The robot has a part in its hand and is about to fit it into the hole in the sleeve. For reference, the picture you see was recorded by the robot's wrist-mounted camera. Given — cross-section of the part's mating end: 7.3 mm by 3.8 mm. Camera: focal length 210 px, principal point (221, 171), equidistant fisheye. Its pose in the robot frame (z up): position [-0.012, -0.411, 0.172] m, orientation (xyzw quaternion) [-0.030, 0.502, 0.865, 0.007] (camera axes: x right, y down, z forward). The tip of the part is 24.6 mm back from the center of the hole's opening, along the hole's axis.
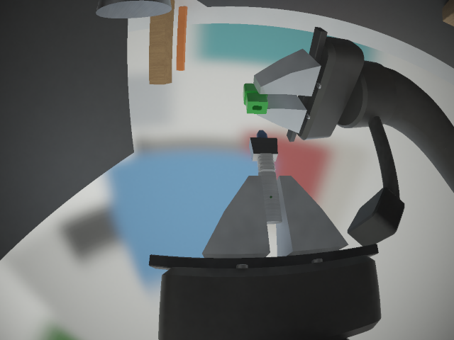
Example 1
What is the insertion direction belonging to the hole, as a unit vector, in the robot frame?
[0.00, 0.89, -0.45]
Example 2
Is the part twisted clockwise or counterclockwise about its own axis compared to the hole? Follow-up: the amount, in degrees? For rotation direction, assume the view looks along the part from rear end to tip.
Can't tell exactly from this view: probably between 23° clockwise and 10° counterclockwise. A closer look or another angle would help.
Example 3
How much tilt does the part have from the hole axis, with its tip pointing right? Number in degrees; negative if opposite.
0
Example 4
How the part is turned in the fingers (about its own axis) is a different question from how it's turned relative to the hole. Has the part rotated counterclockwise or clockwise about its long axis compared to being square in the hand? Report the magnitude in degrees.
Unclear from this view: probably between 9° clockwise and 23° counterclockwise. A closer look or another angle would help.
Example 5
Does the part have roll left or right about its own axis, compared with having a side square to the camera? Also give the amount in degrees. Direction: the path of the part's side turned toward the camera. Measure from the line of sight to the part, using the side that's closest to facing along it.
Can't tell exactly from this view: probably between 10° left and 22° right. I'd look again from closer, or from another side.
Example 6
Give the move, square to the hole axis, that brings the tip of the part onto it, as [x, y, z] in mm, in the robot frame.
[0.0, 0.0, 0.0]
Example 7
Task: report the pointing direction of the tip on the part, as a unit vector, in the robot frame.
[0.00, 0.89, -0.45]
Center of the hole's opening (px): (257, 108)
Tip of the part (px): (261, 130)
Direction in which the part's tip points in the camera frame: [0.01, -0.84, 0.55]
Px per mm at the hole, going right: 1.3
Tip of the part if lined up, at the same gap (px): (261, 130)
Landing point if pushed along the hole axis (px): (257, 108)
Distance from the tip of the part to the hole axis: 0.0 mm
